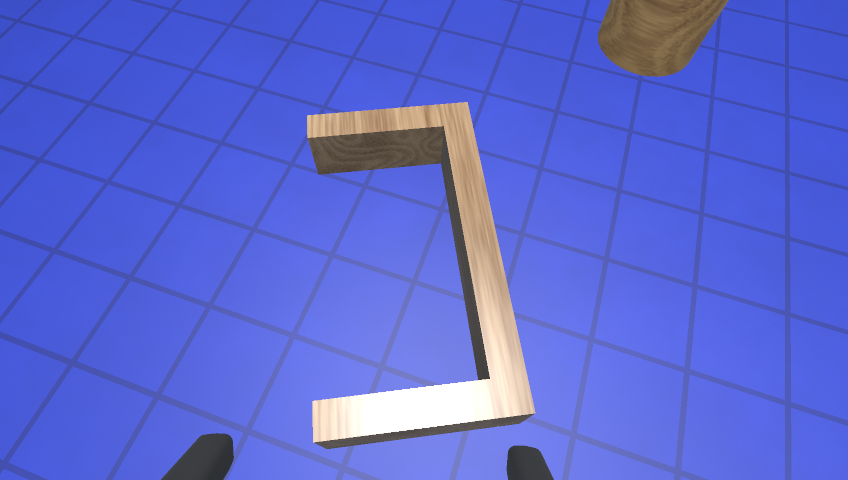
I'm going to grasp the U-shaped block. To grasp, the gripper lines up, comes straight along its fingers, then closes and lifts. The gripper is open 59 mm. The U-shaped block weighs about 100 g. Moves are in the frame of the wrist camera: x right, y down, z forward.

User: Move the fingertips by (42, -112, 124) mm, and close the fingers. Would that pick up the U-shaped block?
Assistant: No.

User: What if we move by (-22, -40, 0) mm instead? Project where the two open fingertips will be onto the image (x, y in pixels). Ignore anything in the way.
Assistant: (132, 265) and (406, 276)

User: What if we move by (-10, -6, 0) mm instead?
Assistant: (187, 423) and (461, 434)

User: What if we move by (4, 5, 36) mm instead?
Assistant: (297, 413) and (501, 422)

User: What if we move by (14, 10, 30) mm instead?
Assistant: (326, 440) and (539, 449)
